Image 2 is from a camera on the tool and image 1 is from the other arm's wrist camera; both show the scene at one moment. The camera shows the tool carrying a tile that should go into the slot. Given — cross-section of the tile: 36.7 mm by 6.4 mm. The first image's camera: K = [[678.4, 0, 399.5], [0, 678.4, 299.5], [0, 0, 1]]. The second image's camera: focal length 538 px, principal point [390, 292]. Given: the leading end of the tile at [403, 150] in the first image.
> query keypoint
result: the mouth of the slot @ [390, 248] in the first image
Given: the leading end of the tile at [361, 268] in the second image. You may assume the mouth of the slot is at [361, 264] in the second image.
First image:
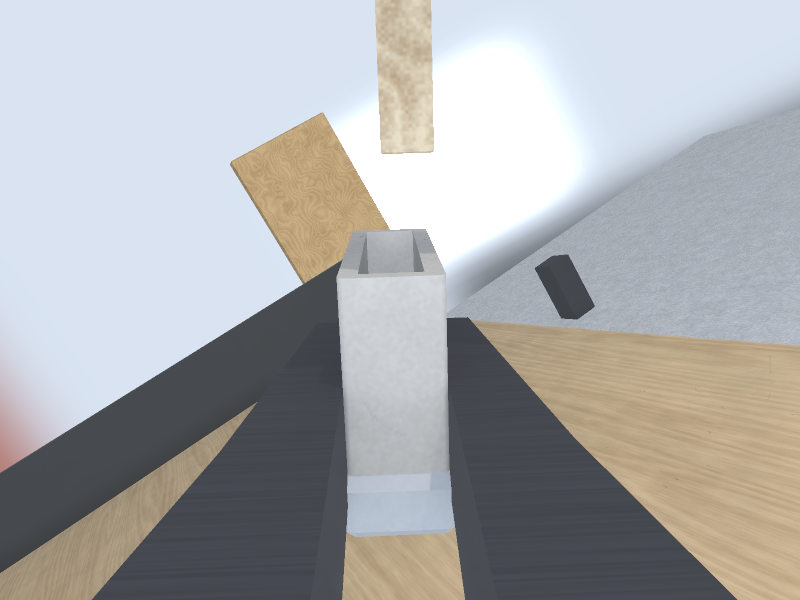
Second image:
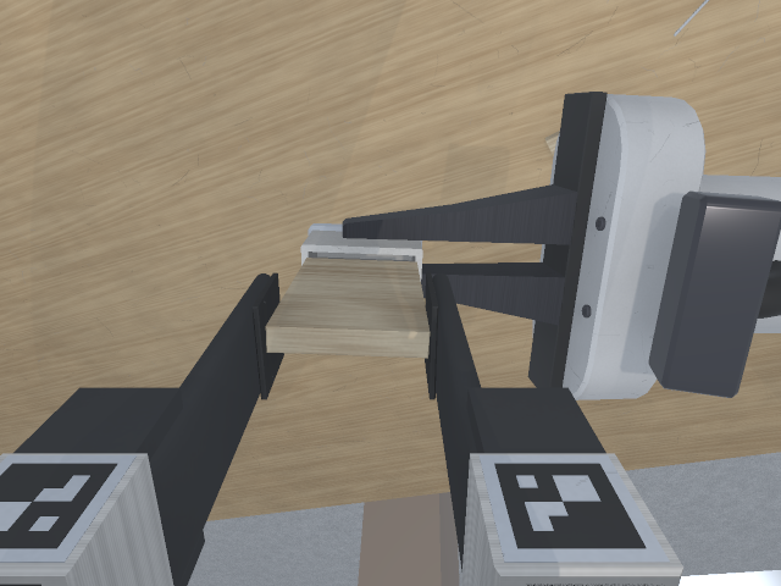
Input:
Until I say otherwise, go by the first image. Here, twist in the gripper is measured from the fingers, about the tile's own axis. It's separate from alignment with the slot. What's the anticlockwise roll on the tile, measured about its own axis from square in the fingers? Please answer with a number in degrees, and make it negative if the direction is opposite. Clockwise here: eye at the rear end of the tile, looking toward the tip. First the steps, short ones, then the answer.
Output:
Across its tip, its midline runs from [381, 151] to [425, 150]
Square in the fingers, that would run from [381, 151] to [425, 149]
So it's rolled about 2° clockwise
Answer: -2
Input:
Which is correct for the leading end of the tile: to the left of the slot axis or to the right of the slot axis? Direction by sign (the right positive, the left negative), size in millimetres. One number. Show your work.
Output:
Tip at [403, 150], slot at [390, 248]
Gap along the axis ≈ 14.3 mm
Pushed straight in, it lands at [406, 248]
Its miss has a component of 16.6 px to the right
Scale that way ≈ 6.65 px/mm
Offset = 16.6 / 6.65 = 2.5 mm
Answer: 2.5
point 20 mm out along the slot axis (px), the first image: [385, 110]
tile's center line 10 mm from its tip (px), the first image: [401, 78]
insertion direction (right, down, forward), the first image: [0.03, 0.97, 0.23]
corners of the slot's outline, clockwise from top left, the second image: [308, 251], [415, 255], [414, 277], [308, 273]
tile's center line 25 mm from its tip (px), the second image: [357, 291]
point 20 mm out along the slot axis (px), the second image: [358, 280]
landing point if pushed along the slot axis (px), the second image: [363, 258]
